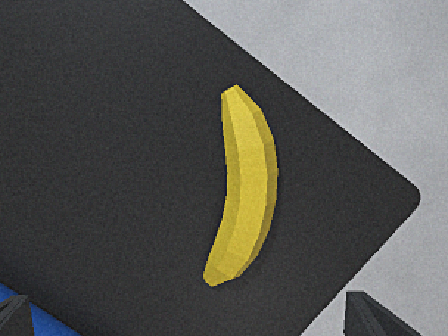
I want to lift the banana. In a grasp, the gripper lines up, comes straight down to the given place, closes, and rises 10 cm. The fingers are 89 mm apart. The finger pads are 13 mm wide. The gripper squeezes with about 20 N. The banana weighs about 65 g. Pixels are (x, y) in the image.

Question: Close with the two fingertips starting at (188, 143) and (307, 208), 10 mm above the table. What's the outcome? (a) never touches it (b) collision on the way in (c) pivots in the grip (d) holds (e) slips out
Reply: d
